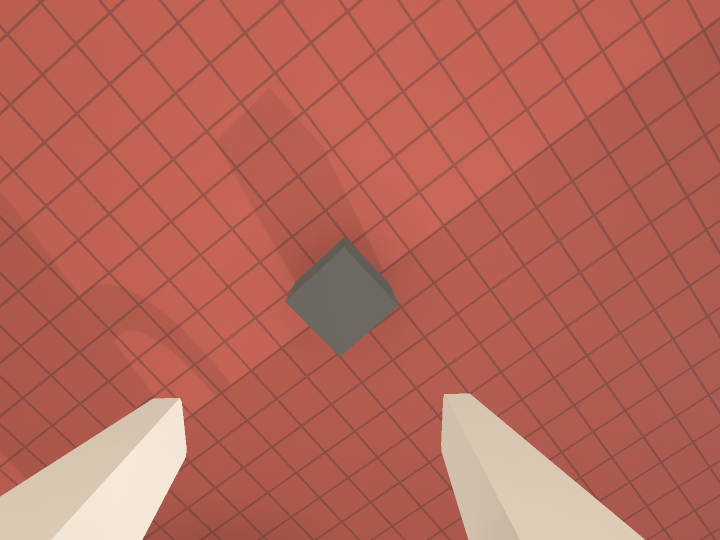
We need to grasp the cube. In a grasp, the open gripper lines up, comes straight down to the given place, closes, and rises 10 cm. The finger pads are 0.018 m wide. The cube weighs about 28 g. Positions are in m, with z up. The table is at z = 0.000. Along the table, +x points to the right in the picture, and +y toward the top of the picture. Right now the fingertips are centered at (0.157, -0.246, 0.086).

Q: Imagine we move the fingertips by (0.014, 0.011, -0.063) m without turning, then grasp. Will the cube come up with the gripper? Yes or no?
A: Yes

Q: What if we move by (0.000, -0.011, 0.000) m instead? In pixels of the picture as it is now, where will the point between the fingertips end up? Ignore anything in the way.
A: (315, 459)
